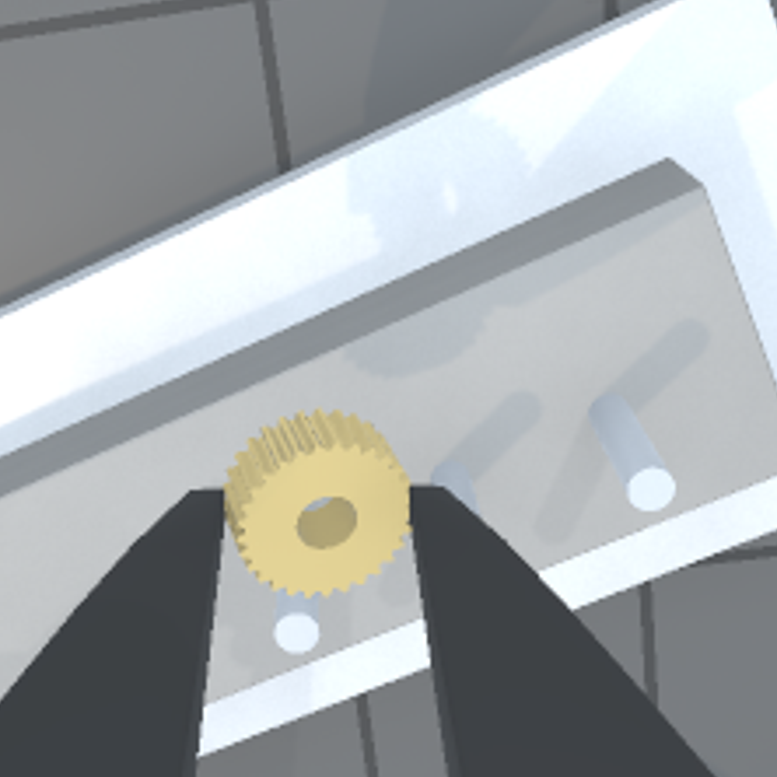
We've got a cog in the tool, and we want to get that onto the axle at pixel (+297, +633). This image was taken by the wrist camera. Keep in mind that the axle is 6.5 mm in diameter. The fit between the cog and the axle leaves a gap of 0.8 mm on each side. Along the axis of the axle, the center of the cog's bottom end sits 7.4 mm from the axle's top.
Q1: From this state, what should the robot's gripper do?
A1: Tilt the cog's back end 15° left and 11° to the near side, pivoting on its leading end. Move the cog 1.6 mm left and 26.1 mm to the far side. Then push it straight on.
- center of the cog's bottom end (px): (309, 486)
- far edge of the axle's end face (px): (296, 653)
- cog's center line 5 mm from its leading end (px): (319, 506)
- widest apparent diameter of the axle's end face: 45 px
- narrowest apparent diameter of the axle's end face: 39 px
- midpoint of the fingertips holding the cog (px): (316, 501)
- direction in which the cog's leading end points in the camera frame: [-0.23, -0.53, 0.82]
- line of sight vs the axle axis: 28°
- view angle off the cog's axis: 36°
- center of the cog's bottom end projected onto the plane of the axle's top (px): (309, 465)
